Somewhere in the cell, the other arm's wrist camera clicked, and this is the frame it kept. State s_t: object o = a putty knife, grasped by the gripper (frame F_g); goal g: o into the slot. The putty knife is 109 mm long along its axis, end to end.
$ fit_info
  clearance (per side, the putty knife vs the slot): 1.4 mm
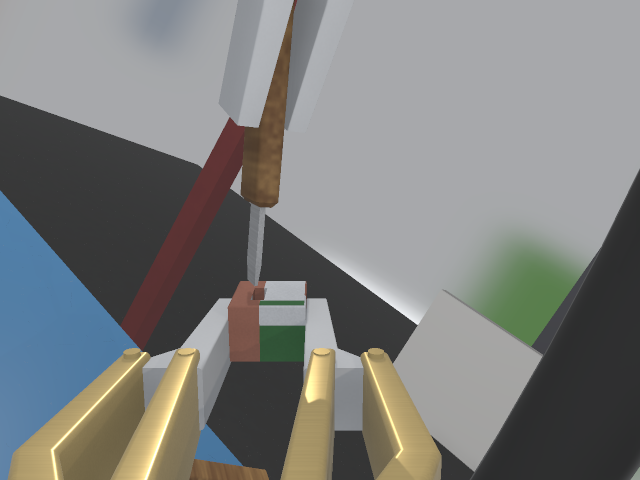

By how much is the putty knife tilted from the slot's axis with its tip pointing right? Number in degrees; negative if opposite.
-6
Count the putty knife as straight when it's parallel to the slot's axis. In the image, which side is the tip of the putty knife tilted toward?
Left
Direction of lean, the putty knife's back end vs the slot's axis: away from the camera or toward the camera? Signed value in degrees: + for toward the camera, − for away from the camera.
-1
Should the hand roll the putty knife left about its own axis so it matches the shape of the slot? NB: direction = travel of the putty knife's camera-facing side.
Yes
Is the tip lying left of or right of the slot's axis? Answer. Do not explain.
Left
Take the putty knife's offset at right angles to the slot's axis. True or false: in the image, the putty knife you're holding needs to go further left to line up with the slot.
False
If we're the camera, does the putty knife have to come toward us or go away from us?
toward us
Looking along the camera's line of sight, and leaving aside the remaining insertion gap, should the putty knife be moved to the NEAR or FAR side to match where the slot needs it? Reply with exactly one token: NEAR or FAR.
NEAR
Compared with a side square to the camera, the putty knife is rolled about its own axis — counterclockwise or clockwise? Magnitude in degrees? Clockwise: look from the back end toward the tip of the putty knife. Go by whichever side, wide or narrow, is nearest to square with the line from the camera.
Counterclockwise, 18 degrees
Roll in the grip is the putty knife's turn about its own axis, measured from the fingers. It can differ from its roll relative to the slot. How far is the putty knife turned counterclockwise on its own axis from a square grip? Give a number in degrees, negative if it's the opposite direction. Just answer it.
-10
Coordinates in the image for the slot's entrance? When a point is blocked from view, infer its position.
(259,293)
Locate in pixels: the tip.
(252,282)
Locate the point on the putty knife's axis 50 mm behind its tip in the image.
(262,150)
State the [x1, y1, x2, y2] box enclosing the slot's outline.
[250, 287, 267, 300]
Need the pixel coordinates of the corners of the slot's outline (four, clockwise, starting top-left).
(254,287), (267,287), (263,300), (250,300)
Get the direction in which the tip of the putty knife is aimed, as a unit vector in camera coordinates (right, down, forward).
[-0.09, 0.98, 0.19]
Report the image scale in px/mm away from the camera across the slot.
0.9
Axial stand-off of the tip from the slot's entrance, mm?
3.5 mm
